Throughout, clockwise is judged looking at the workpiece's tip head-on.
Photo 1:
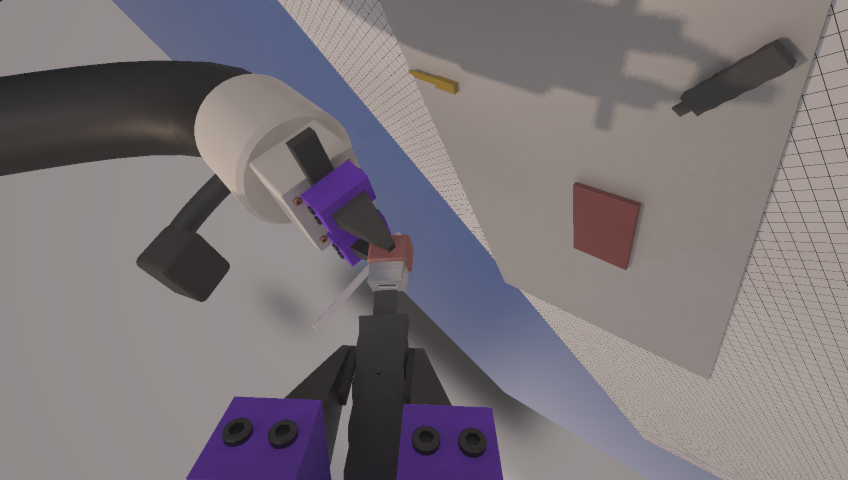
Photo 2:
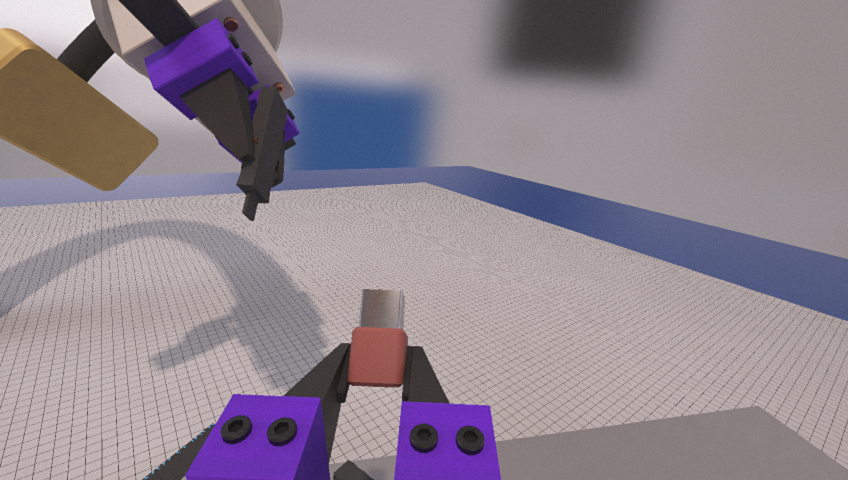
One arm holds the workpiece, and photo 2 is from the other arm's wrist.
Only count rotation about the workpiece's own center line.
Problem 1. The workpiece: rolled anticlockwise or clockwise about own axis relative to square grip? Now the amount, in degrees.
clockwise, 8 degrees
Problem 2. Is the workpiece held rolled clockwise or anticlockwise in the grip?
clockwise
